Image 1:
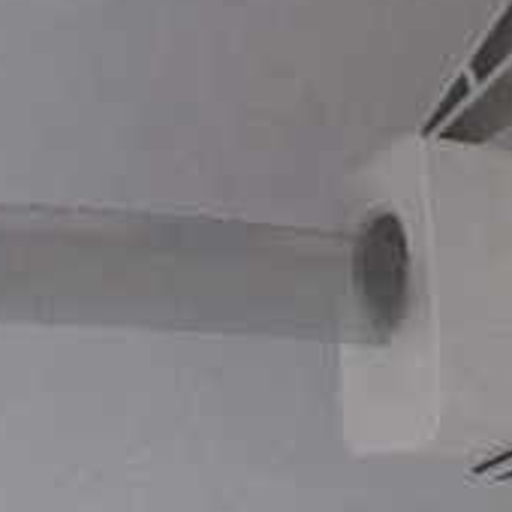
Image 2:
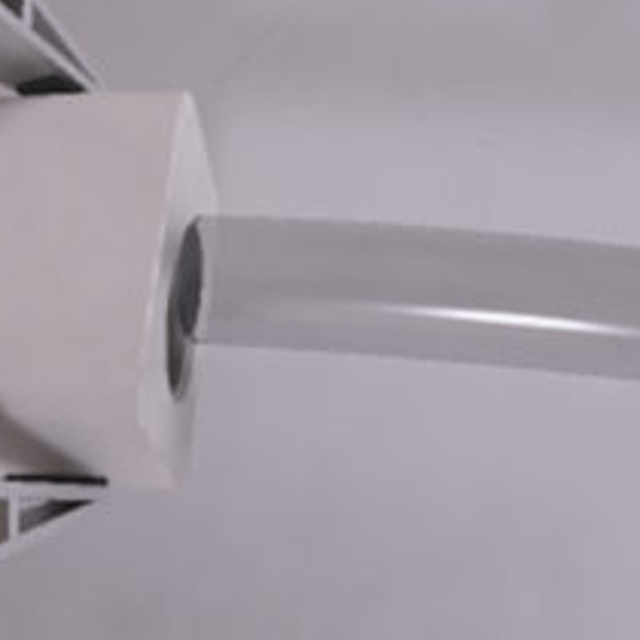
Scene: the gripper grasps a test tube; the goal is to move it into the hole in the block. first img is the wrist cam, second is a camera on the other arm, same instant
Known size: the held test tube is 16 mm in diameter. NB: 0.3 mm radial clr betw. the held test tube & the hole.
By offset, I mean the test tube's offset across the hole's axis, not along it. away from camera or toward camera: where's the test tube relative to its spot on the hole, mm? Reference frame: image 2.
toward camera, 1.2 mm
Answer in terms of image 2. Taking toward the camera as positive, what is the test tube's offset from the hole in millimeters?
1.2 mm
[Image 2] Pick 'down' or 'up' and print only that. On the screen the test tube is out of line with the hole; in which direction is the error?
up
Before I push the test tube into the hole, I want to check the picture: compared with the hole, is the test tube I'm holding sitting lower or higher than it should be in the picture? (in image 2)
higher
